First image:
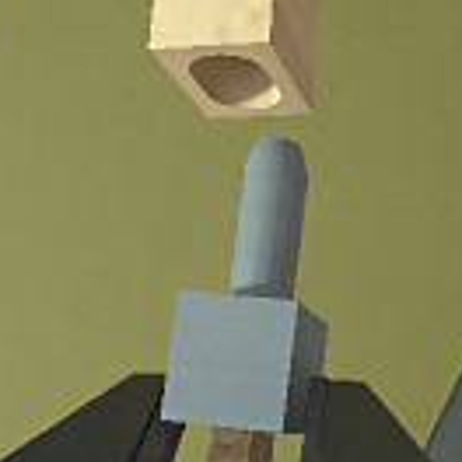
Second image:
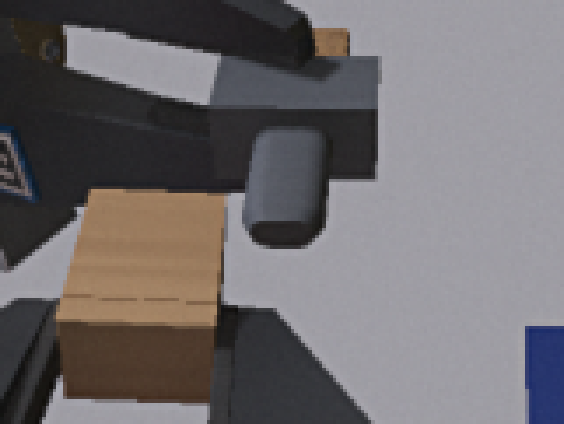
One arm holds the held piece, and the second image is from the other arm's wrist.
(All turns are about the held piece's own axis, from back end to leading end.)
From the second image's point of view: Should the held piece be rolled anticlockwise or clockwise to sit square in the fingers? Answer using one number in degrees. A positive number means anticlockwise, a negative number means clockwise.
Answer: 6

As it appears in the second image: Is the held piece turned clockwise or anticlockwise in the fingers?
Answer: clockwise

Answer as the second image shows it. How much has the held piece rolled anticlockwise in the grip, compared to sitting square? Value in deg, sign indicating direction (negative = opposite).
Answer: -6
